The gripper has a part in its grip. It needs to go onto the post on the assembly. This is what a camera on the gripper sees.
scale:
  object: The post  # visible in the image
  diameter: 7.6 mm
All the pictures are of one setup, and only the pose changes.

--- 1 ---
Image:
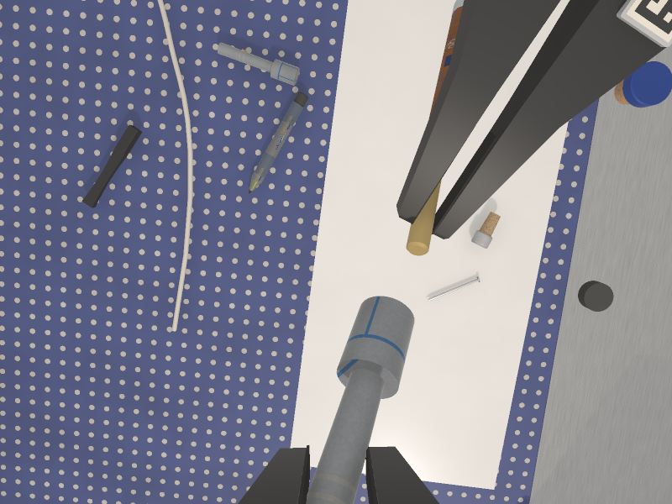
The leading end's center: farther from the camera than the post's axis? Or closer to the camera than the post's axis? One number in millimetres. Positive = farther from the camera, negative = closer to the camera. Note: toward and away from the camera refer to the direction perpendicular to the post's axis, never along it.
-10.0

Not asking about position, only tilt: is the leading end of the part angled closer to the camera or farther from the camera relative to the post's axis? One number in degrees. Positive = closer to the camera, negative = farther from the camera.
-15
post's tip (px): [416, 250]

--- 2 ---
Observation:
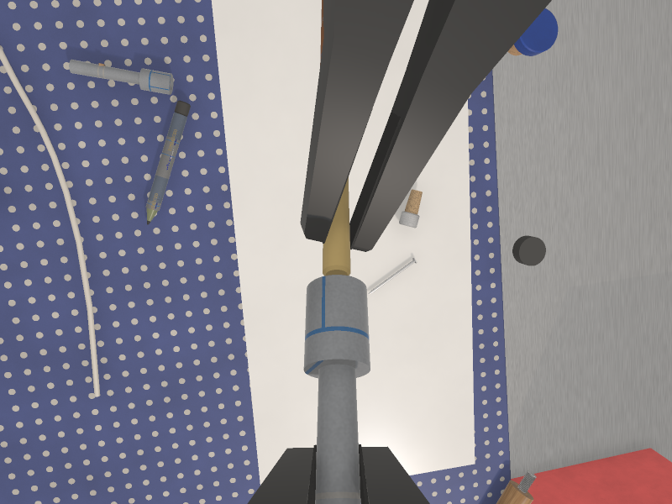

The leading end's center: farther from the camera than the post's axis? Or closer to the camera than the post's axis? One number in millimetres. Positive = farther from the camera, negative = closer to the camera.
0.0

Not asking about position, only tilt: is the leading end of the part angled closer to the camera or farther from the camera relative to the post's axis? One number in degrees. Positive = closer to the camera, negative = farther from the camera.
0
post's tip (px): [336, 275]

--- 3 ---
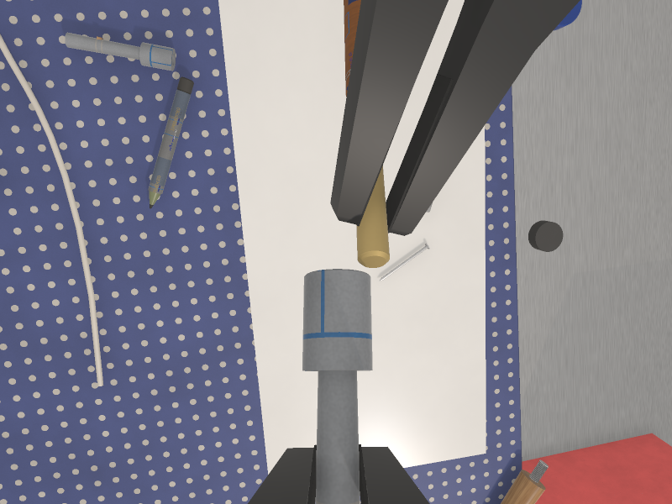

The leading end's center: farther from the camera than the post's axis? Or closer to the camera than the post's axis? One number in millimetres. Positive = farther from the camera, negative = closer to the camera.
+2.7

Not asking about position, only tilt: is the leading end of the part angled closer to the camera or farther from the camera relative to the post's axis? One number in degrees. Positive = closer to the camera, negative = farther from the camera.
+15
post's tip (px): [373, 262]

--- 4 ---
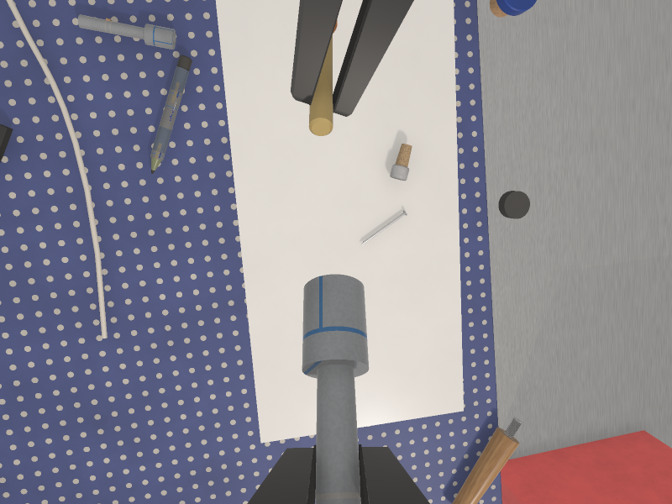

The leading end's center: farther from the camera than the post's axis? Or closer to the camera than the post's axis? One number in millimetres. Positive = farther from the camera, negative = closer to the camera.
+4.9

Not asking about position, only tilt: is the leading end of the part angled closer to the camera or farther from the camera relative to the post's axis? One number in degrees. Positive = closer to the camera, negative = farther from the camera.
0
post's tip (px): [320, 129]

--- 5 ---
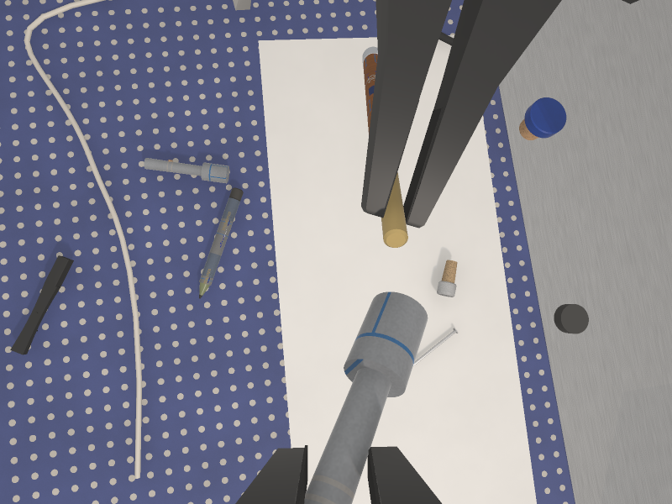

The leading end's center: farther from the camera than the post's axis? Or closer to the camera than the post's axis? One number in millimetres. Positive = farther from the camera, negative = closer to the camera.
+4.5

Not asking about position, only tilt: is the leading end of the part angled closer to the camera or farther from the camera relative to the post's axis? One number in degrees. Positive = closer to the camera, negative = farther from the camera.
0
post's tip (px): [395, 240]

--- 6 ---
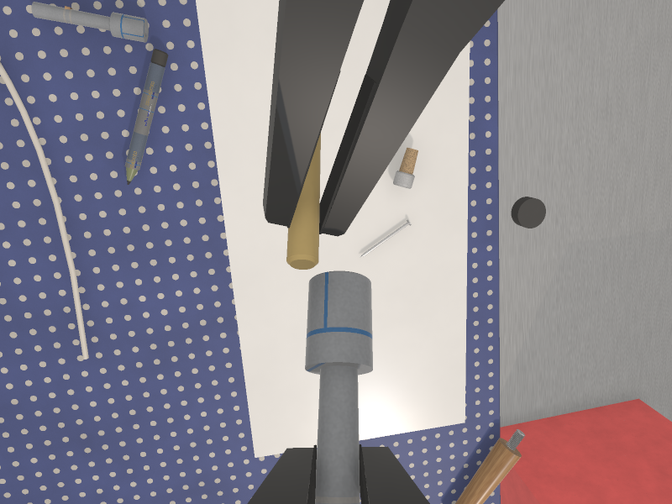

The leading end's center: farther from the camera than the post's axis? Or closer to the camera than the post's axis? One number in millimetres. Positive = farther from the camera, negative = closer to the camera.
+8.6

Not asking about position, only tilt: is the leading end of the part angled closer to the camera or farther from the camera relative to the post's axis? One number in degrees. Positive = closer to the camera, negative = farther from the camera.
0
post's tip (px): [302, 264]

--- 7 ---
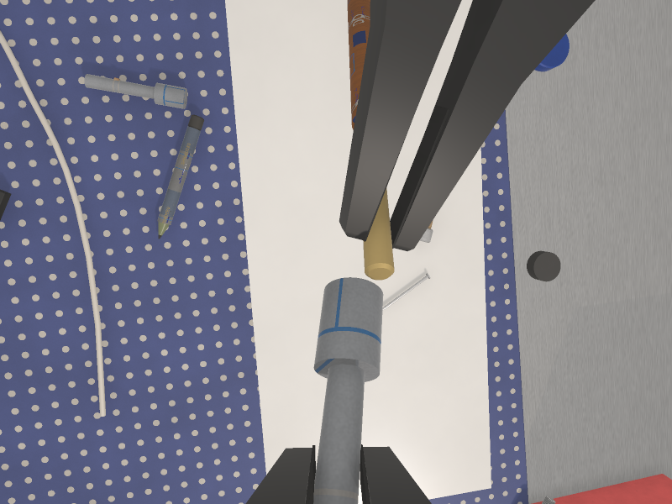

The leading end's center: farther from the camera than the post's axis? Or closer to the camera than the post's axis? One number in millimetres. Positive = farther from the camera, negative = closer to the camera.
+7.1

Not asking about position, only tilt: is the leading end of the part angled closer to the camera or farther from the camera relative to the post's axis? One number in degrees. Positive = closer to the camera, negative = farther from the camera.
-1
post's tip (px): [379, 274]
